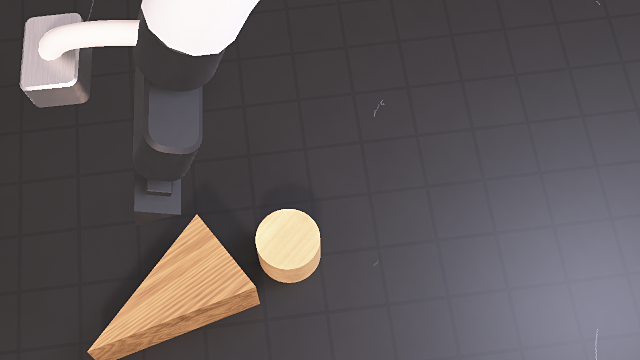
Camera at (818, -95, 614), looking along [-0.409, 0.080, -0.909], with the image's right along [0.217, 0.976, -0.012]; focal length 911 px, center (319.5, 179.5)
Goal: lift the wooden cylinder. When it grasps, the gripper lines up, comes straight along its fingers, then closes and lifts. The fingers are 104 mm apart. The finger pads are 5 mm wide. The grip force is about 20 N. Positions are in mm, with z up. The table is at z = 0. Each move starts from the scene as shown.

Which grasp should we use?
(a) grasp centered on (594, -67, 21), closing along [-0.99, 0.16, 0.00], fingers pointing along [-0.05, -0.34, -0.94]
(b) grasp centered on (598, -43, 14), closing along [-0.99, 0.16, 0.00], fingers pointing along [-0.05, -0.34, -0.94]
(a)

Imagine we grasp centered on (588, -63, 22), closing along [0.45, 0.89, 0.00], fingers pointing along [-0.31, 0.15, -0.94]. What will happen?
It's held firmly, and lifts cleanly.
